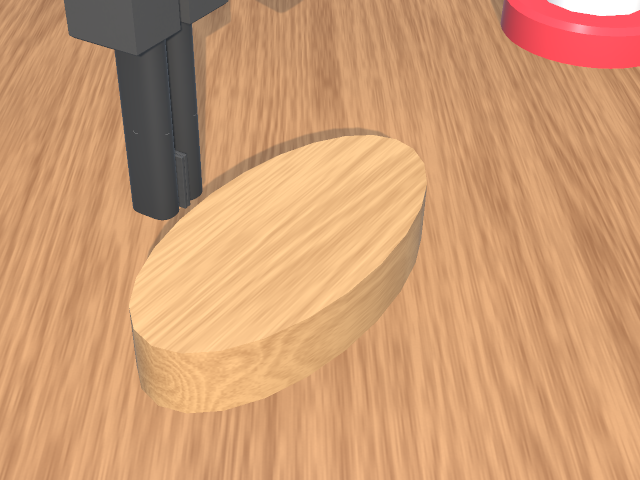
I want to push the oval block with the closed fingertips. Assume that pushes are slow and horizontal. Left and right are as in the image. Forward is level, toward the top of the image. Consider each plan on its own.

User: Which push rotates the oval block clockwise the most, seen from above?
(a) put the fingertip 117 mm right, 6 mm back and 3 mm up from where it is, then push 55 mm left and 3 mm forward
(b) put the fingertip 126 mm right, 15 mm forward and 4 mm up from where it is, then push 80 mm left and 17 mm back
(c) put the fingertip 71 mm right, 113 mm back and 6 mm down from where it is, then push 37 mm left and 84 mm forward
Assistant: (c)

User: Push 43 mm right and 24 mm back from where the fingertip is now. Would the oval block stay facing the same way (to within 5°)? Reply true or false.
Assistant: true

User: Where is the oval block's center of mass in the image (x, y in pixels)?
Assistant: [292, 255]
